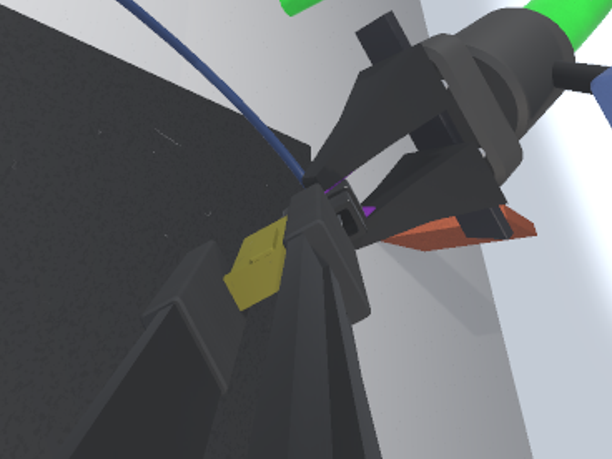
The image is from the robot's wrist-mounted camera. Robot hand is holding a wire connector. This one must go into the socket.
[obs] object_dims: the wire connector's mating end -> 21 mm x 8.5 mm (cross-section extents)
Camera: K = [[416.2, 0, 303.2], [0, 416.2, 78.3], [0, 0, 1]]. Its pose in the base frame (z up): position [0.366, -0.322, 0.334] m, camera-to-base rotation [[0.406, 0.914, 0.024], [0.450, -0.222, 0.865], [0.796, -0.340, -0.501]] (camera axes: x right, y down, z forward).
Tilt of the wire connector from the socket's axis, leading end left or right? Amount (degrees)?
0°

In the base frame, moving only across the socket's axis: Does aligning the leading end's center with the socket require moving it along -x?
no

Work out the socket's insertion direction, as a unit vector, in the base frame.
[0.03, 0.87, -0.49]

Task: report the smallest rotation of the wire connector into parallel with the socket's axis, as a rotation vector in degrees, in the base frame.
[0, 0, 0]

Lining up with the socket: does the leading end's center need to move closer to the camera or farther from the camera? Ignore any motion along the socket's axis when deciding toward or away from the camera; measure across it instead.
farther

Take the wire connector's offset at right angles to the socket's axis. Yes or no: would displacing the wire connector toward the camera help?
No

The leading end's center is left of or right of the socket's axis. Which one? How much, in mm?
left, 14.5 mm

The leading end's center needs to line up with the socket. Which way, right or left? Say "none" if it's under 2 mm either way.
right

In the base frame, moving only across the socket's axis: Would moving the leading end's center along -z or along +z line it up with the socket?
+z
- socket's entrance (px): (325,234)
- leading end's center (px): (279,235)
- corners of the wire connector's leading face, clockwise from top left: (243,239), (302,206), (315,231), (256,263)
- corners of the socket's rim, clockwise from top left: (290,238), (347,207), (360,231), (303,262)
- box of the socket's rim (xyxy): [290, 207, 360, 262]
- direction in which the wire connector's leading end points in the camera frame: [0.01, 0.00, 1.00]
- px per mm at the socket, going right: 3.1
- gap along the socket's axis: 8.1 mm
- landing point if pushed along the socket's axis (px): (281,225)
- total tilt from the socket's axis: 0°
